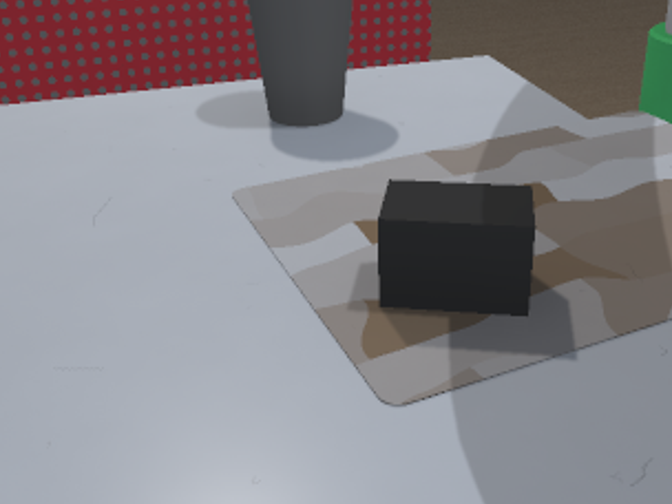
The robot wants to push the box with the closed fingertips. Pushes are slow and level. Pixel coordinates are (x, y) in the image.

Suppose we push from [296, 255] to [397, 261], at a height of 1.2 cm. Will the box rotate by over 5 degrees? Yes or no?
No
